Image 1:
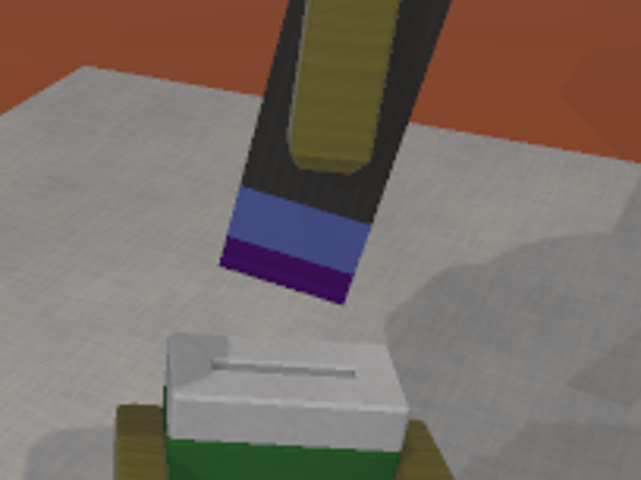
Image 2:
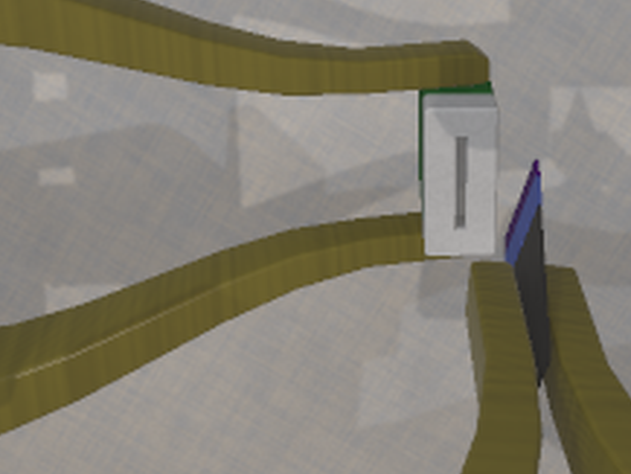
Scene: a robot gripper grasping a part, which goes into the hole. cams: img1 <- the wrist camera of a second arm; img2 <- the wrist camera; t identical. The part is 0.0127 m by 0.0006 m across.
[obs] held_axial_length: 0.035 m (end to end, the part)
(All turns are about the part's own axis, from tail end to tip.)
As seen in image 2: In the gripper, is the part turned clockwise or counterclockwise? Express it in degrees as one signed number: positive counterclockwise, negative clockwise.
-10.5
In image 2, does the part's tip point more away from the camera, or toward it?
Away
